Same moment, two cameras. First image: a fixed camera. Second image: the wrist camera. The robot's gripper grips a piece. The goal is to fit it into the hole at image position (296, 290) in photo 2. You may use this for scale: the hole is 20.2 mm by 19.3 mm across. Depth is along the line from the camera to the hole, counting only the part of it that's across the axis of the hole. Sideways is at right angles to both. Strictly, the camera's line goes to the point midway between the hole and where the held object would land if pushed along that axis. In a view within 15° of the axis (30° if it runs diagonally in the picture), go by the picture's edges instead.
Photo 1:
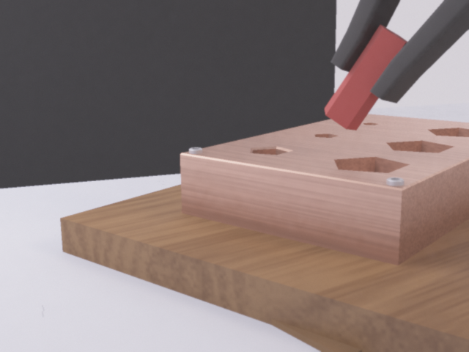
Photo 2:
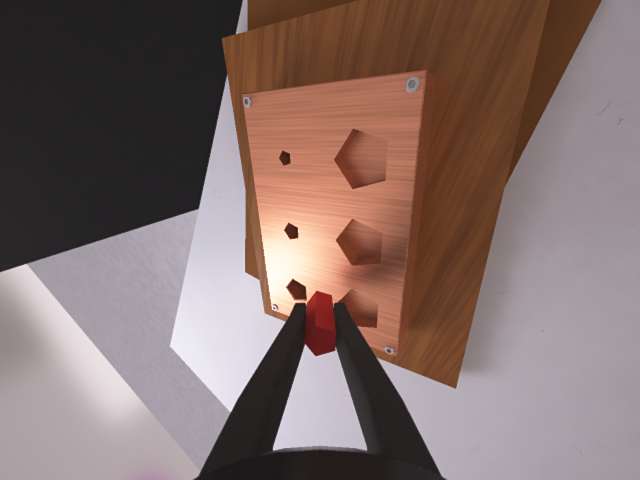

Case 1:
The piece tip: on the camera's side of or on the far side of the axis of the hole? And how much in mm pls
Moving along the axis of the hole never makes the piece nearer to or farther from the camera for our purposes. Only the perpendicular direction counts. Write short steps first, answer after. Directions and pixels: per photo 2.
Photo 2: tip at [320, 302], hole at [296, 290]
Photo 1: tip at [339, 120], hole at [269, 150]
Let g be the gap along the axis, d the offset away from photo 2's camera, and s the offset downward in photo 2
s ≈ 19.3 mm
In photo 2 it looks -7.0 mm out along the axis: 0.76 g + 0.65 d - 0.04 s = -7.0
In photo 1 it looks 33.1 mm across the axis (right is positive): -0.97 d + 0.26 s = 33.1
Solving: g = 16.6 mm, d = -29.0 mm
Answer: 29.0 mm to the camera's side

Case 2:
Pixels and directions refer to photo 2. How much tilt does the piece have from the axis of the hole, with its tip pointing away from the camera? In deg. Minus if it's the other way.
29
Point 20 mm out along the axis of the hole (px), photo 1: [269, 110]
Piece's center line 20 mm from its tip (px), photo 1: [363, 84]
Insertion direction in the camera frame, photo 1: [0.01, 0.97, 0.23]
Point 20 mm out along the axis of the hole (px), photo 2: [282, 304]
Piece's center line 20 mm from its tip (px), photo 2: [320, 316]
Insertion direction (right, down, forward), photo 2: [0.50, -0.37, 0.78]
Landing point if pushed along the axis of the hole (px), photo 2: [331, 290]
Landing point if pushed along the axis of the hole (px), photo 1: [338, 154]

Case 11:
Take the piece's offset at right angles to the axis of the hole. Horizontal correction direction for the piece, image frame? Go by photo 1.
left
